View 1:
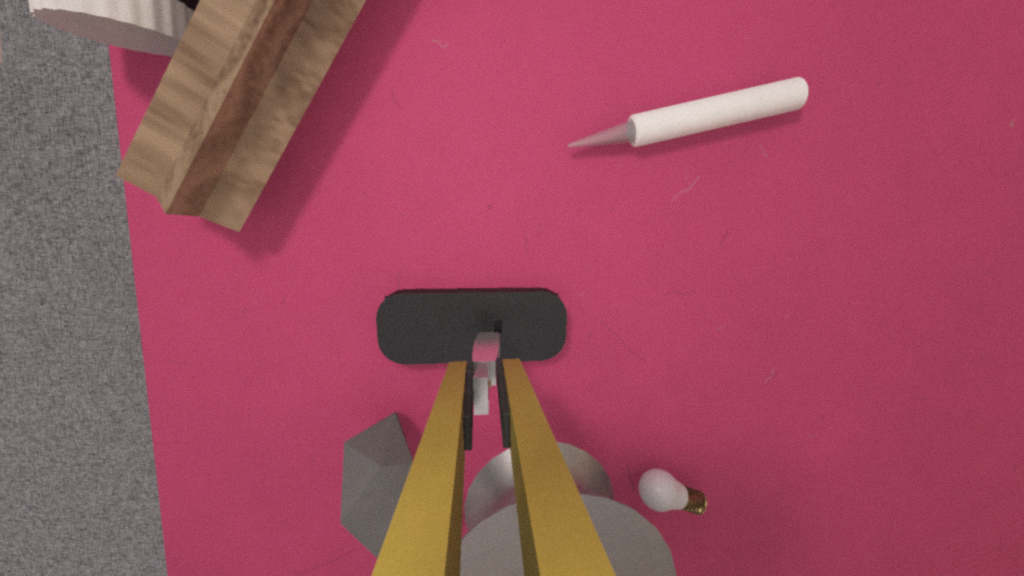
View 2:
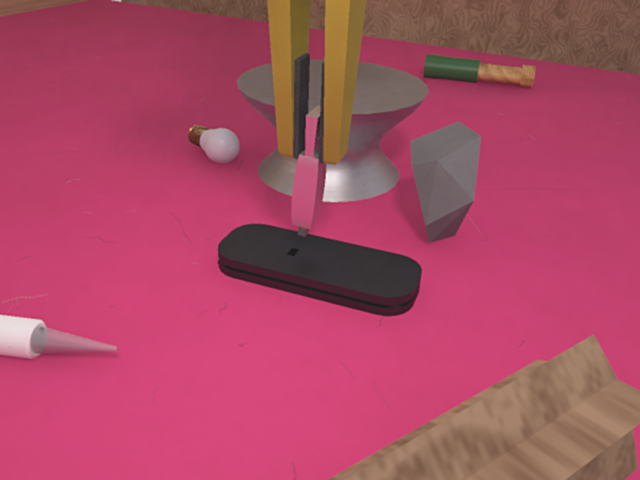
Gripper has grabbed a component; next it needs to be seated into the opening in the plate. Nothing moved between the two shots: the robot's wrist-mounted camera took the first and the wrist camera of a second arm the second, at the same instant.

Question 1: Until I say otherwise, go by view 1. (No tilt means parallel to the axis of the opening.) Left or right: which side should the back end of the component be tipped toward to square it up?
Right

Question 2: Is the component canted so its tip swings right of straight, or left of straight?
Right

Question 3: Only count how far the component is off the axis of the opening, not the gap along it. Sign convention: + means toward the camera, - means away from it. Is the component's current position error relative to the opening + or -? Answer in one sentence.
The error is -.

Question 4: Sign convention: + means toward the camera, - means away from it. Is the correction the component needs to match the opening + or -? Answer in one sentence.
The correction is +.

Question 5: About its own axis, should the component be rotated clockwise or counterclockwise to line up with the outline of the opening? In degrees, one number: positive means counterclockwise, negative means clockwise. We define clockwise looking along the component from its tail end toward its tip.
-1

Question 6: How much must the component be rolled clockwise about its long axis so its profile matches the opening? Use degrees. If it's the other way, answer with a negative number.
1

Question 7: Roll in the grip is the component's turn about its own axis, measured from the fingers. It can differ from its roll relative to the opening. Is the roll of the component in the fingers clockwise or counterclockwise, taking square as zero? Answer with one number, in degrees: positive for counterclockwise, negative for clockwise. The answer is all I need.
0

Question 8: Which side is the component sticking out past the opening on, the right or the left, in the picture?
left

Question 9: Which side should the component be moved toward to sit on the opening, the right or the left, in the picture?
right

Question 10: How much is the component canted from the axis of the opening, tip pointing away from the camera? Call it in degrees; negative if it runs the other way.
1

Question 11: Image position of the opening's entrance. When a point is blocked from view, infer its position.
(497, 326)

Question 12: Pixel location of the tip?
(490, 338)

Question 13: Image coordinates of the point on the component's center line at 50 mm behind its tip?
(481, 392)

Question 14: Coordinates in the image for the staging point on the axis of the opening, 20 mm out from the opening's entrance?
(500, 342)

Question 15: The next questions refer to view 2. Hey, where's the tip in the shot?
(303, 232)

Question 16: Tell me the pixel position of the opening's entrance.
(292, 251)

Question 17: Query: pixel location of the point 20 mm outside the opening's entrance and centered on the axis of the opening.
(293, 209)

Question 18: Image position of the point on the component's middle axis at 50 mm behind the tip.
(316, 118)

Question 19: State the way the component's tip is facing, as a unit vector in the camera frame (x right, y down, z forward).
[-0.11, 0.84, 0.53]

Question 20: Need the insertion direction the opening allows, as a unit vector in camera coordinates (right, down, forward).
[-0.04, 0.87, 0.50]

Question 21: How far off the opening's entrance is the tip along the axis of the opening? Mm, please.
8.9 mm

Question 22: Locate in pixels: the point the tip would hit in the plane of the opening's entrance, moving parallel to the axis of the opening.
(303, 251)

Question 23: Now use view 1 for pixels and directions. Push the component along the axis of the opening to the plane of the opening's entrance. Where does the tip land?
(489, 331)

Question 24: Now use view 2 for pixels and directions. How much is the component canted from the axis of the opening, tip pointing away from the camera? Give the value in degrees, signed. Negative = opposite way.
2

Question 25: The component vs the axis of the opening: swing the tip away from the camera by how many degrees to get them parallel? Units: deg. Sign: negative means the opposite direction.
-2
